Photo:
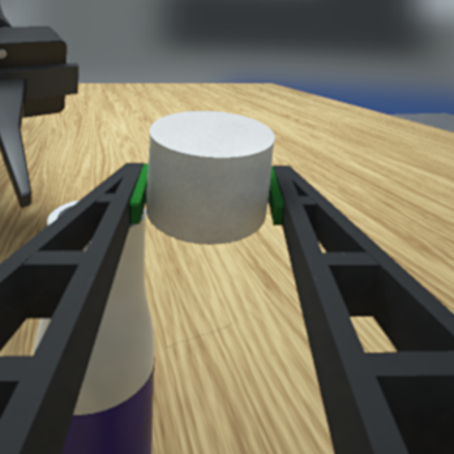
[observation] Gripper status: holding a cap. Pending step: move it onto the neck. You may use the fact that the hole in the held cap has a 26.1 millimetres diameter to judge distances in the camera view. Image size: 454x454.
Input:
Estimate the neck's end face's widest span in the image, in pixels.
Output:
95
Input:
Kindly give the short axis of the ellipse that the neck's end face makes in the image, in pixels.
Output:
35
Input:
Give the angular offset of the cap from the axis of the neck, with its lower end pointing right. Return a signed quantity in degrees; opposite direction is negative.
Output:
-1
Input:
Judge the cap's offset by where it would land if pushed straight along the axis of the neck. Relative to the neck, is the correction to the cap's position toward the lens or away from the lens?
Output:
Away from the lens
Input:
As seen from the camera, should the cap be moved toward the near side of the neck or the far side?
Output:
far
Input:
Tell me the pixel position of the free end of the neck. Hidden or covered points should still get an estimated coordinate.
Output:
(98, 213)
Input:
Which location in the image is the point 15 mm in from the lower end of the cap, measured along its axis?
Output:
(211, 152)
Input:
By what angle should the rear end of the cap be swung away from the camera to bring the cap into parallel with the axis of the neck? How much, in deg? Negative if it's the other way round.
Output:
9
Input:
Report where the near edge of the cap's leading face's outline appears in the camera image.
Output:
(213, 245)
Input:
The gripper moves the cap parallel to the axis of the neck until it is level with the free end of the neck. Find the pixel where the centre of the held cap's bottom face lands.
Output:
(206, 222)
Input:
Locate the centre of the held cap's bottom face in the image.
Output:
(206, 209)
